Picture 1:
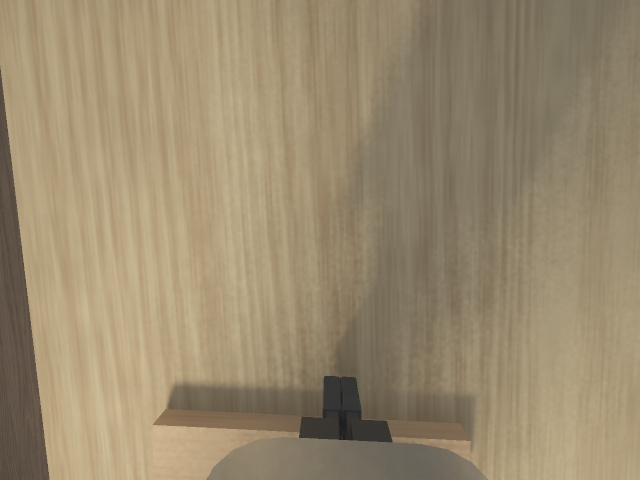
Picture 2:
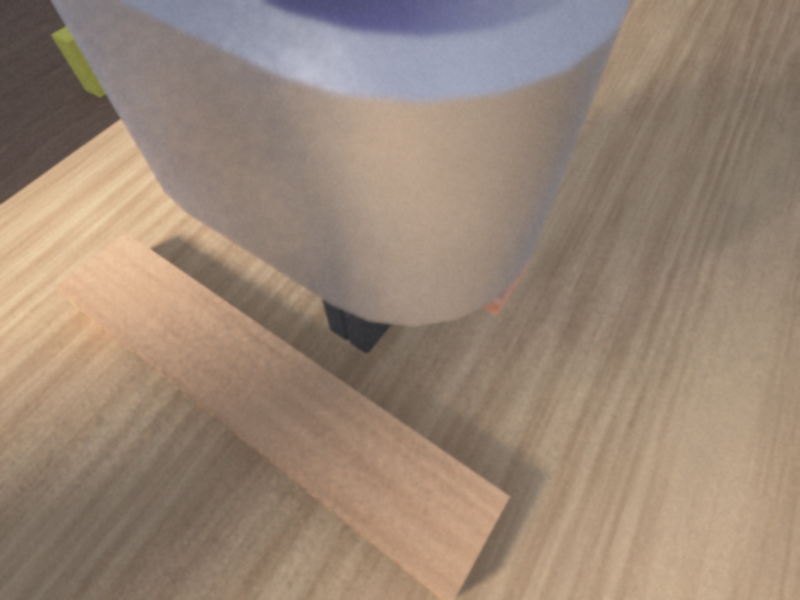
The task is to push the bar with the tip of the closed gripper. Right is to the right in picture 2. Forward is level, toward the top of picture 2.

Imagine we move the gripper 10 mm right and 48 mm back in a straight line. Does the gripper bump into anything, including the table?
Yes
